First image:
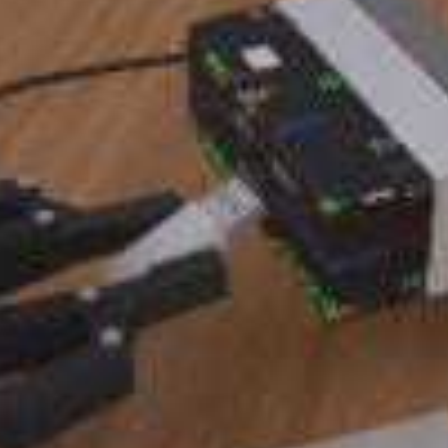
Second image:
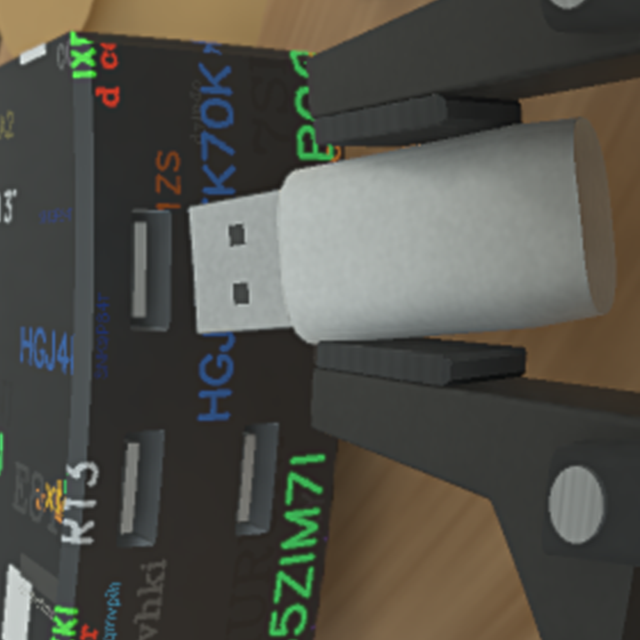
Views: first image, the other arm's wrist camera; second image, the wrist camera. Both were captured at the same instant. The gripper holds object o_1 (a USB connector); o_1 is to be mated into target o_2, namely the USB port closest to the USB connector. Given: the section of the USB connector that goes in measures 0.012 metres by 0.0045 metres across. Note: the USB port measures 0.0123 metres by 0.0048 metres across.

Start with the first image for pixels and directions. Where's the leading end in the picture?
(252, 194)
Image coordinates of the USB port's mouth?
(284, 179)
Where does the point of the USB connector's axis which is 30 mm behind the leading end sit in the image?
(150, 268)
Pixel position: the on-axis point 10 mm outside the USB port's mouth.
(247, 191)
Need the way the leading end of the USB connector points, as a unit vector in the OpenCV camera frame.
[0.80, -0.58, 0.16]
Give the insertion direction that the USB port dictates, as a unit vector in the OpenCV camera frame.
[0.91, -0.27, 0.33]
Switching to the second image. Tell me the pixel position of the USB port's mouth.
(151, 270)
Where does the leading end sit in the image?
(205, 270)
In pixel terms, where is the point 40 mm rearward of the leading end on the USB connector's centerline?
(595, 215)
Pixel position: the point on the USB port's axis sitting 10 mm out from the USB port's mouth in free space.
(200, 271)
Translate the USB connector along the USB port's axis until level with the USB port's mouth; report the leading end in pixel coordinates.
(162, 269)
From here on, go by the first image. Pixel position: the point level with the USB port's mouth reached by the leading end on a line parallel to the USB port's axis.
(285, 184)
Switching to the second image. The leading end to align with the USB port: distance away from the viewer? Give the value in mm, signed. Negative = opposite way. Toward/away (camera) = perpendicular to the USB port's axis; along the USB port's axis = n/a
-1.4
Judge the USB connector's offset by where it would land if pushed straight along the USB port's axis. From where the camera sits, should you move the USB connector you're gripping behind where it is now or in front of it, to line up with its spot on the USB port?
In front
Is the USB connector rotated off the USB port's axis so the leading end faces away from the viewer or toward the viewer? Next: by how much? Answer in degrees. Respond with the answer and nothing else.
Toward, 21°
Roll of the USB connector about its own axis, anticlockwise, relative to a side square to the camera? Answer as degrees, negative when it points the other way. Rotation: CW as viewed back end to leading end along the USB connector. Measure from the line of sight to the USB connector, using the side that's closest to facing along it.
-4
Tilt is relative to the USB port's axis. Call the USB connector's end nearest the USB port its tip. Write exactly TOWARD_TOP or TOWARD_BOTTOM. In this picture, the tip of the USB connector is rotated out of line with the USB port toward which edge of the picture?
TOWARD_BOTTOM
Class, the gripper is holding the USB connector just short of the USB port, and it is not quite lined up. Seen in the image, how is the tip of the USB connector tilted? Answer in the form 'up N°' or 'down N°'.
down 6°
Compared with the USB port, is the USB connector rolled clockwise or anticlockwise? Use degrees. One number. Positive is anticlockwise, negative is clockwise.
1
